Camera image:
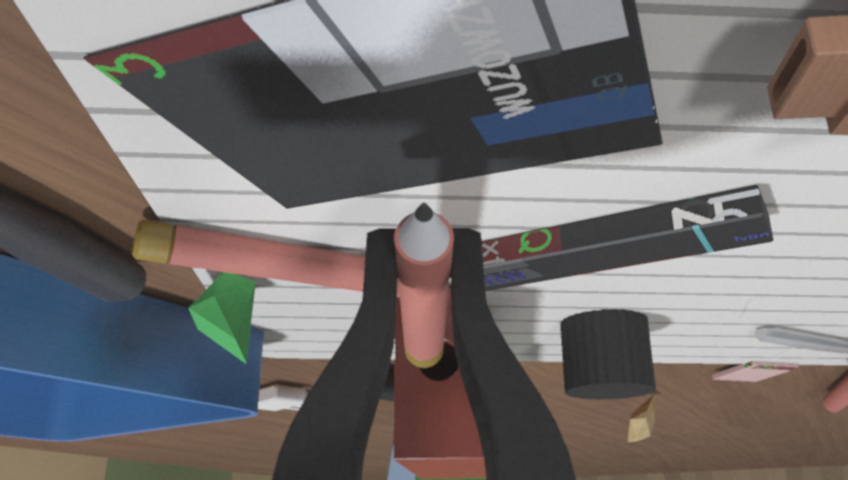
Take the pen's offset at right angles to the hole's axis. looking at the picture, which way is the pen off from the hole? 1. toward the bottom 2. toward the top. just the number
1

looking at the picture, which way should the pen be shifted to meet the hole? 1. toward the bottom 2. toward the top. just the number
2

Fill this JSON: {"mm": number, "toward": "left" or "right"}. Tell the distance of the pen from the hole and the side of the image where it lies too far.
{"mm": 1.2, "toward": "left"}

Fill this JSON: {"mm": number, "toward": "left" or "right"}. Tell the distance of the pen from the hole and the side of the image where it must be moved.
{"mm": 1.2, "toward": "right"}

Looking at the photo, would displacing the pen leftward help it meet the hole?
No

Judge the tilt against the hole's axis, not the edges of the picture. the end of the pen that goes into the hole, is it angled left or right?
left

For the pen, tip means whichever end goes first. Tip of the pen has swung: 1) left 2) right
1
